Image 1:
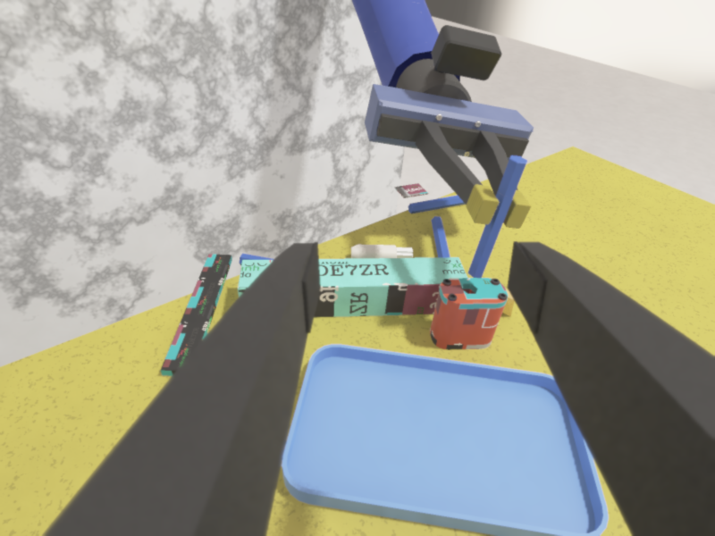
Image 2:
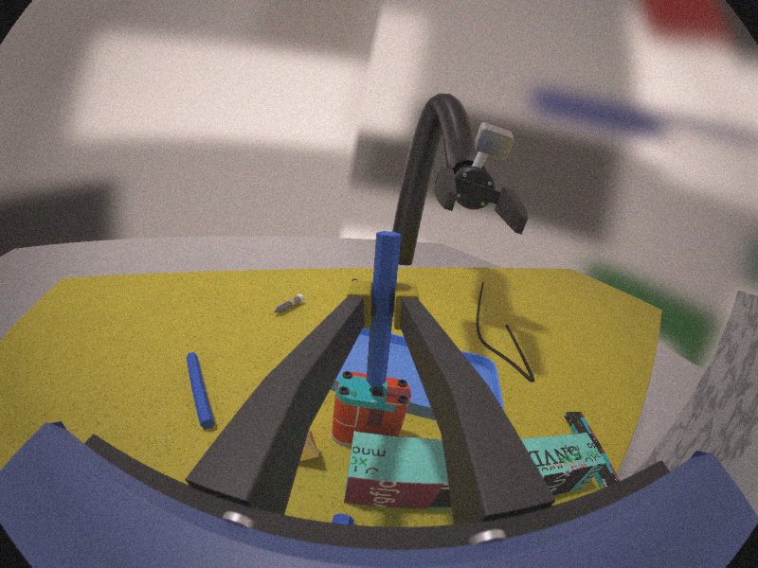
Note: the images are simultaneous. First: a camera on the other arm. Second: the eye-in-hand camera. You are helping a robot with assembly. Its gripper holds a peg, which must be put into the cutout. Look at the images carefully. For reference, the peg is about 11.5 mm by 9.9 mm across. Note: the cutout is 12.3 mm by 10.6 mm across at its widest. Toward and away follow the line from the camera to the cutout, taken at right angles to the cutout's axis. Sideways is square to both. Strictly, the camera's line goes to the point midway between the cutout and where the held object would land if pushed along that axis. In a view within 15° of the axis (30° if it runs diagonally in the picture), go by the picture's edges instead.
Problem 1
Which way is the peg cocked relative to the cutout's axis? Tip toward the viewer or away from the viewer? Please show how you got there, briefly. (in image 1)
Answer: If it were straight, the peg would be seen about 53° from end-on
It's seen about 57° from end-on
Its top leans 57 - 53 = 4° away from the viewer, so its tip points toward the viewer
Answer: Toward
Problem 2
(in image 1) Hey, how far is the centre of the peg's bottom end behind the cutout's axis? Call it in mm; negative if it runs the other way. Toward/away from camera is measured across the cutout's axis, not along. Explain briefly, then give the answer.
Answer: Image 1: tip at (475, 274), cutout at (469, 288)
Image 2: tip at (376, 381), cutout at (378, 390)
Let g be the gap along the axis, d the offset away from image 1's camera, and s the offset to the right in image 1
s ≈ 0.8 mm
In image 1 it looks 11.0 mm out along the axis: 0.78 g + 0.63 d = 11.0
In image 2 it looks 5.0 mm out along the axis: 0.76 g - 0.61 d + 0.23 s = 5.0
Solving: g = 10.2 mm, d = 4.8 mm
Answer: +4.8
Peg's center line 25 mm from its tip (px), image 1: (486, 244)
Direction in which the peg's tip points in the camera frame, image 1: [-0.14, 0.79, 0.60]
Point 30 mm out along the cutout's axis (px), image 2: (386, 351)
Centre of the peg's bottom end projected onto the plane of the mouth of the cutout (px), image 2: (373, 394)
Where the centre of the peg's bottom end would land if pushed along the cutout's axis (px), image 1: (471, 284)
